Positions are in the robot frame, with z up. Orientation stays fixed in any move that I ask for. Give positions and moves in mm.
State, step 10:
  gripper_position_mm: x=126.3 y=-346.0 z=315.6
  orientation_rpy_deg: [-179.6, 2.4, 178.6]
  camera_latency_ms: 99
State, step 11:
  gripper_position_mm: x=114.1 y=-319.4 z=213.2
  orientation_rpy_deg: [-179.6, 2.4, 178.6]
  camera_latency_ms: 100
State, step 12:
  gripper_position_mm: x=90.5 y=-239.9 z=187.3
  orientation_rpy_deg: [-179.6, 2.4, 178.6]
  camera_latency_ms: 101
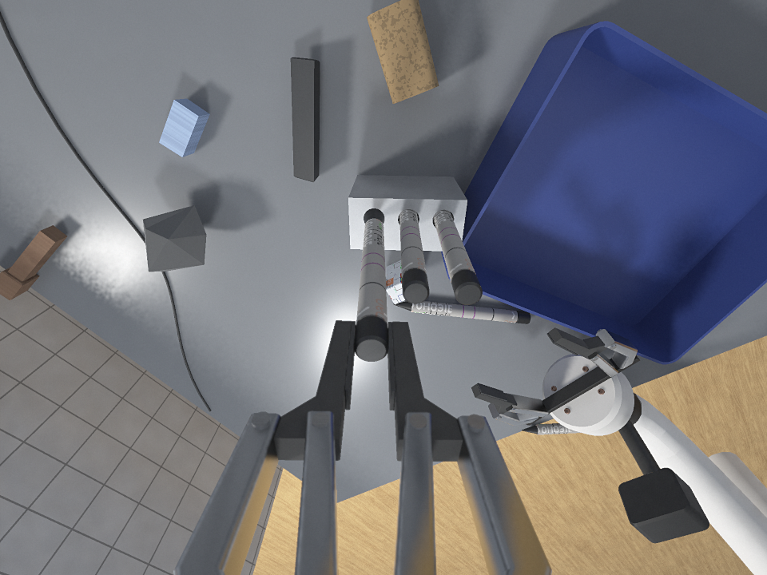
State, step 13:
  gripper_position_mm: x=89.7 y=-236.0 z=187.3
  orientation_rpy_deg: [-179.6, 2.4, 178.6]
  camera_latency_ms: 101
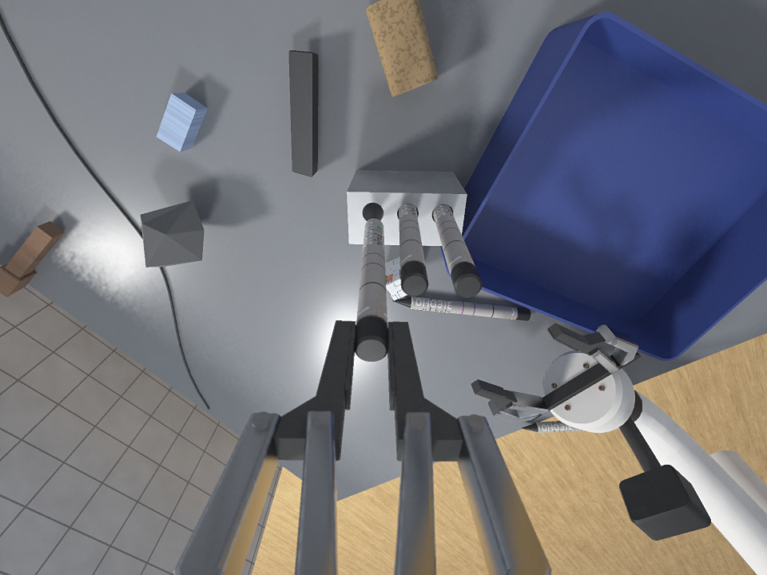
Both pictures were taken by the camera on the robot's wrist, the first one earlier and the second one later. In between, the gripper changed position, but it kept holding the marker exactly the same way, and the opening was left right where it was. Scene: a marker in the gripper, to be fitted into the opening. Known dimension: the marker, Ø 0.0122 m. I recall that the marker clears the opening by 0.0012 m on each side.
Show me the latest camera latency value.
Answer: 101 ms

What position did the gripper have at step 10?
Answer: x=126.3 y=-346.0 z=315.6

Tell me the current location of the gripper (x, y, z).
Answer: x=89.7 y=-236.0 z=187.3
